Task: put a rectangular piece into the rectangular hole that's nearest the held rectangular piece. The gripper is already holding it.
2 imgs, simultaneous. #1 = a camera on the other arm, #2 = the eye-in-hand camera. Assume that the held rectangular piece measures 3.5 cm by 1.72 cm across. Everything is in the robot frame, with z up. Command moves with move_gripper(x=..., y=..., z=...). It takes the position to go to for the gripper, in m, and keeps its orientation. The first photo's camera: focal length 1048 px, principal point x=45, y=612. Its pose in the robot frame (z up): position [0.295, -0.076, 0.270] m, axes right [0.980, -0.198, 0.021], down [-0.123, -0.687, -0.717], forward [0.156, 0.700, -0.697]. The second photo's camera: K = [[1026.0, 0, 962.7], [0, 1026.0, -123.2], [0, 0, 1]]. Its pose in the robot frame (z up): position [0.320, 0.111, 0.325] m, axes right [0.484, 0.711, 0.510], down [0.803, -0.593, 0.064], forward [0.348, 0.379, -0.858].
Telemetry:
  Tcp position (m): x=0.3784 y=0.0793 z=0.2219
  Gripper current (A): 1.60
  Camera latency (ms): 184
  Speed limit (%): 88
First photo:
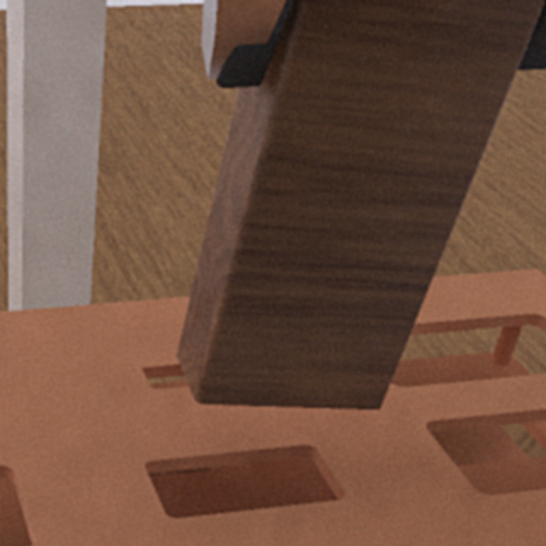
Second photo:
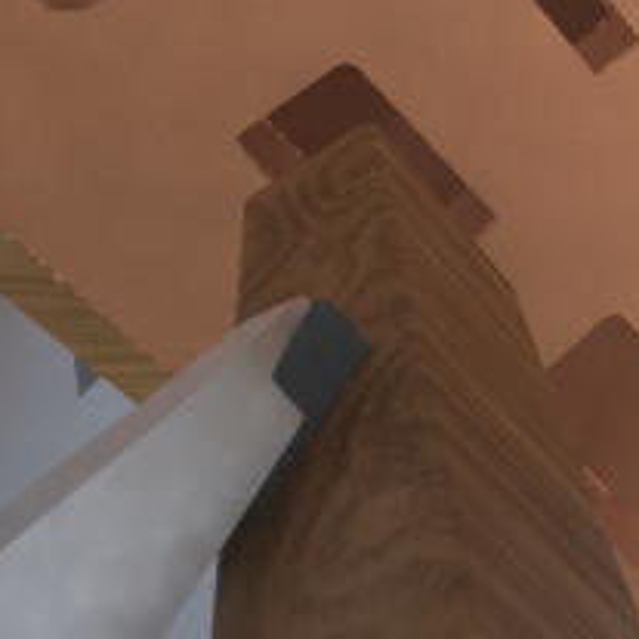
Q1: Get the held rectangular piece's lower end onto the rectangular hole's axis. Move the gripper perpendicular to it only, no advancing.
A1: move_gripper(x=0.3756, y=0.0795, z=0.2219)
